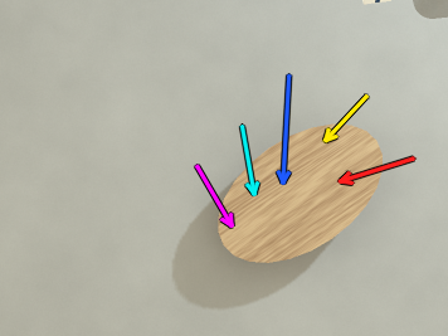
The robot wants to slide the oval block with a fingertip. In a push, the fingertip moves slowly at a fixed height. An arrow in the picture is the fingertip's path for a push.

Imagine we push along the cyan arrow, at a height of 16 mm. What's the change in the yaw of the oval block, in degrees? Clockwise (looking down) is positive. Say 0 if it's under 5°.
-22
